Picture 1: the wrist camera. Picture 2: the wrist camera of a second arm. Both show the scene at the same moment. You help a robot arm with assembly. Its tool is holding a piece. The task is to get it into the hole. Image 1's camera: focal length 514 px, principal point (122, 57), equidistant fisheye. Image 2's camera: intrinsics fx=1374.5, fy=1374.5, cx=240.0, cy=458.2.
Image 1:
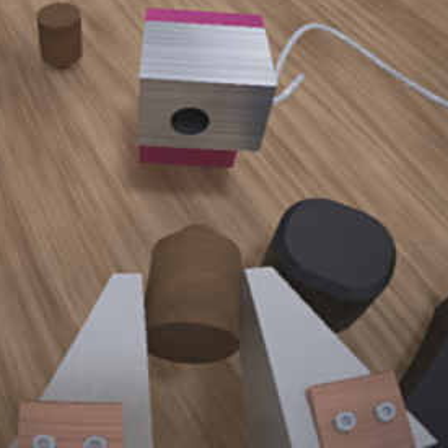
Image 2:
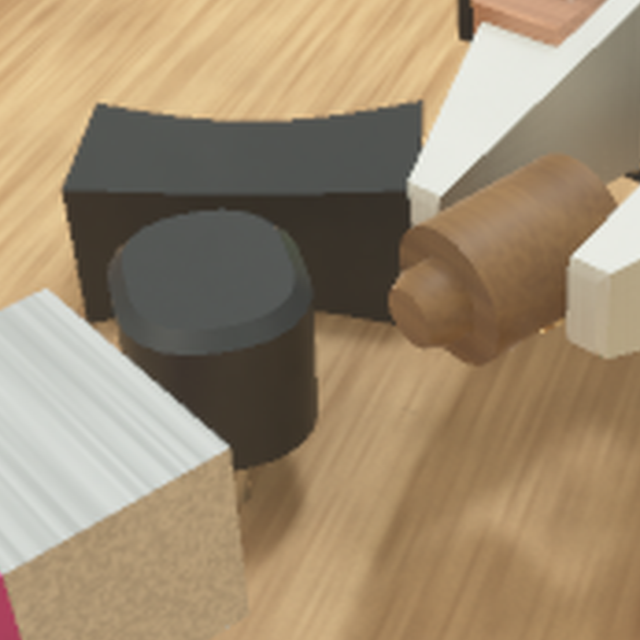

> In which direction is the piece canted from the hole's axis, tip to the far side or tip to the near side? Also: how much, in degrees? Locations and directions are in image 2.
Far side, 6°
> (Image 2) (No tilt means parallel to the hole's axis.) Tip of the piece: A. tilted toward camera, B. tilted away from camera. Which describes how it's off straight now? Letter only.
B
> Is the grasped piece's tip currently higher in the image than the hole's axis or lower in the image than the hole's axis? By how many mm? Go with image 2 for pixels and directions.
Higher, 2.8 mm
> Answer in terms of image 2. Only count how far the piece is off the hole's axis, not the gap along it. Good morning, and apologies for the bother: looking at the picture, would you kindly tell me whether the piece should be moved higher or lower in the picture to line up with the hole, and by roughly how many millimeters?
Lower, by 2.8 mm
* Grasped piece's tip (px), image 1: (197, 235)
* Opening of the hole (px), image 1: (189, 121)
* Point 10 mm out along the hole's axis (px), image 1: (190, 145)
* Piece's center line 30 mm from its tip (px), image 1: (189, 342)
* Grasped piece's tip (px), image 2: (409, 318)
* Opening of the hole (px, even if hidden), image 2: (166, 477)
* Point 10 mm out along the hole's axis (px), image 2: (229, 442)
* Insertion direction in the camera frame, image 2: [-0.80, 0.45, -0.39]
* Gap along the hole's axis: 42.5 mm
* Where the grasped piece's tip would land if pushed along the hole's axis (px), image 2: (156, 457)
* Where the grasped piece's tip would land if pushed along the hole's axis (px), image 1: (196, 116)
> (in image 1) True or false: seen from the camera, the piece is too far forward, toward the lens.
True
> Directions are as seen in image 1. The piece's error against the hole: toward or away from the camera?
Toward
